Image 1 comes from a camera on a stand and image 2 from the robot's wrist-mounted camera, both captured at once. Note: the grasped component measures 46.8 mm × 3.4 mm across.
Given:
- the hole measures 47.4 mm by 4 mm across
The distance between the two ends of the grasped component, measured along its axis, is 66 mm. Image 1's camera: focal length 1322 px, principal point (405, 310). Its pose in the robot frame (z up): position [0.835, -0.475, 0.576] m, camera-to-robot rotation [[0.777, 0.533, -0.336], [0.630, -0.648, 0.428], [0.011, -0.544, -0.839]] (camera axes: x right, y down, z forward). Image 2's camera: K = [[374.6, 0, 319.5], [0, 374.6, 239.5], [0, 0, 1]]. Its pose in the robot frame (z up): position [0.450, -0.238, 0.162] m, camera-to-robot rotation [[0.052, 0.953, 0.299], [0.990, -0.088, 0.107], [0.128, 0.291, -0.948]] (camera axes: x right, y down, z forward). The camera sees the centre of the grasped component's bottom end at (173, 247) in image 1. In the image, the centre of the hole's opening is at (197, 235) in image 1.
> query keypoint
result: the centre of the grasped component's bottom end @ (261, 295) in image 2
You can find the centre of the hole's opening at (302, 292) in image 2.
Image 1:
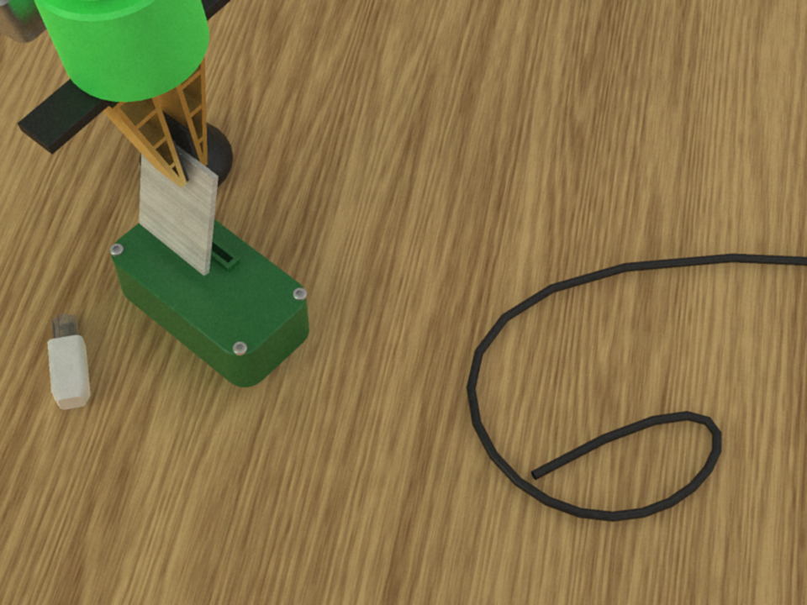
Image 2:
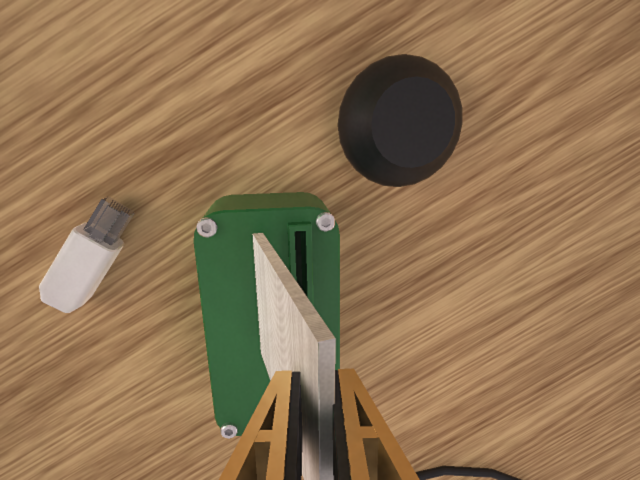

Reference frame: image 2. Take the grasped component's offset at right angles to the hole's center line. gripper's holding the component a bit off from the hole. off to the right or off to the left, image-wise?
to the left
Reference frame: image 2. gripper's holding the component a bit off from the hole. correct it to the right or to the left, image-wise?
to the right
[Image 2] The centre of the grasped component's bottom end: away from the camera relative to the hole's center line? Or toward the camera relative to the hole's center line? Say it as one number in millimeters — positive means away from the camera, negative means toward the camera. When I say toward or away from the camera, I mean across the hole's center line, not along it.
-1.8
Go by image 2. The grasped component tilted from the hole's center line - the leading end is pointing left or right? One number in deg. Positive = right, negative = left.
-12.1
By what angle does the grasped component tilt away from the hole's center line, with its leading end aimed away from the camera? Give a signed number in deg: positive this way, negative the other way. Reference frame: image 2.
-2.3
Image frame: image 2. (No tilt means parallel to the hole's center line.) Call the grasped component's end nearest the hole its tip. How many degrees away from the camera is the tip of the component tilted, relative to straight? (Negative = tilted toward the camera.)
-2.3°
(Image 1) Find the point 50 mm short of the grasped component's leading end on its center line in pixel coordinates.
(178, 175)
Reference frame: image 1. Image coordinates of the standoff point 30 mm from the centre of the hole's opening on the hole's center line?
(190, 198)
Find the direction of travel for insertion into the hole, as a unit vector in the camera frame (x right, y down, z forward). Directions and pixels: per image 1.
[-0.01, 0.54, 0.84]
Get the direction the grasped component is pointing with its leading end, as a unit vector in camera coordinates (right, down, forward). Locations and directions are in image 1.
[-0.17, 0.64, 0.74]
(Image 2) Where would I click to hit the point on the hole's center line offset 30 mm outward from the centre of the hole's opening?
(310, 336)
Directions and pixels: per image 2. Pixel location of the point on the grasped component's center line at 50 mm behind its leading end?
(302, 387)
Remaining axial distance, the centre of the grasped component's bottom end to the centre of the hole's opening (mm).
3.0 mm
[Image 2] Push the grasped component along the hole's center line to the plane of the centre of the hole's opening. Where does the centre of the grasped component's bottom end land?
(261, 292)
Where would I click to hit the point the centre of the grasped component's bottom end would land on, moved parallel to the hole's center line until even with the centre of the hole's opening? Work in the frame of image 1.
(174, 251)
